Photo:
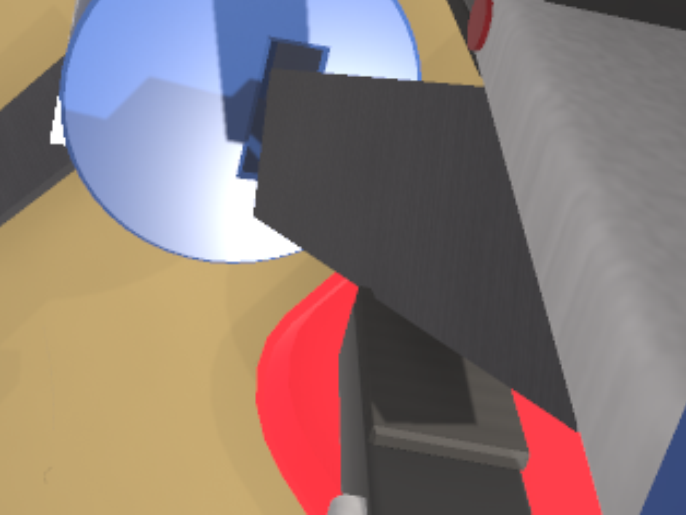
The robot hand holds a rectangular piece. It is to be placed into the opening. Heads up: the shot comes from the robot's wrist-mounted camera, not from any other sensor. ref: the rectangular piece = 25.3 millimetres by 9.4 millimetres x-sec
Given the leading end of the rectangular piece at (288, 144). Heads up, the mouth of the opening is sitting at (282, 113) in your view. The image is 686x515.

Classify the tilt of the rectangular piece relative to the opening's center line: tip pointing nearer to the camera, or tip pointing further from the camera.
Further
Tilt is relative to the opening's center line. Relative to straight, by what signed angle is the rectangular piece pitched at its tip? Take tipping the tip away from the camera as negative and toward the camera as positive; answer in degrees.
-13°
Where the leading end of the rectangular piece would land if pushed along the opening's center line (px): (280, 122)
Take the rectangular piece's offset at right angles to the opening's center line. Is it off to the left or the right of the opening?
left
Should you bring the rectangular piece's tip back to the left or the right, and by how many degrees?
The right, 14°
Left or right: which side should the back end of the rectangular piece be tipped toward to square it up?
Left
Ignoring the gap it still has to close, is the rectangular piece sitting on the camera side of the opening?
No
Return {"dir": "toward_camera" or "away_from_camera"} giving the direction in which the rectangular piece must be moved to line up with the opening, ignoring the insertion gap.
{"dir": "toward_camera"}
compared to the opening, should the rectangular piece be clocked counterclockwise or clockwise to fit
clockwise
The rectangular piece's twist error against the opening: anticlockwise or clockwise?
The twist error is anticlockwise.
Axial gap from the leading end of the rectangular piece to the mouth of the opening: 10 mm
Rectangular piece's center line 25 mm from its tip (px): (335, 160)
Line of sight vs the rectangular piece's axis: 17 degrees
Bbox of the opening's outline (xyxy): [242, 42, 324, 181]
